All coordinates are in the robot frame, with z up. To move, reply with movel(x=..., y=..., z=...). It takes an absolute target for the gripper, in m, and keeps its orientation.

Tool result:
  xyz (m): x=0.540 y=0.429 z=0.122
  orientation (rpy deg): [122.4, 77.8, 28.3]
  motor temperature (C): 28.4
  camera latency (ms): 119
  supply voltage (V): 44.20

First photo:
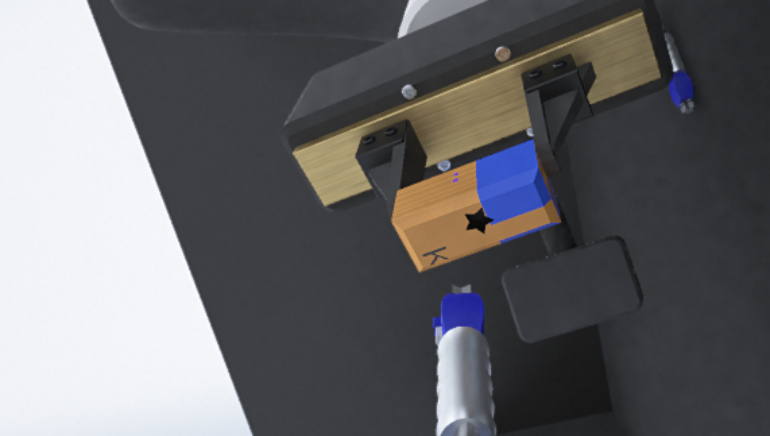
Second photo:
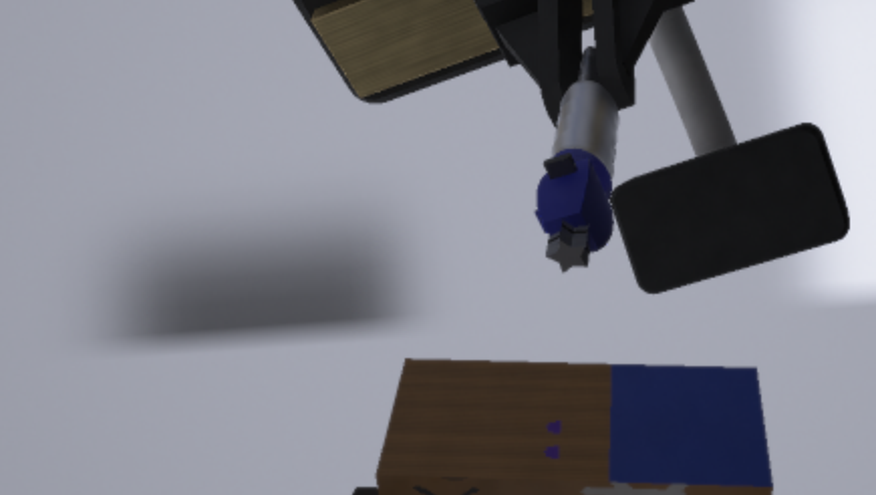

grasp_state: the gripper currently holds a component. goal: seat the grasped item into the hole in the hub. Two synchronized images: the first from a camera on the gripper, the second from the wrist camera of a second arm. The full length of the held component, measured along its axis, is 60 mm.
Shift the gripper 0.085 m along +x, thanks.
movel(x=0.625, y=0.429, z=0.122)
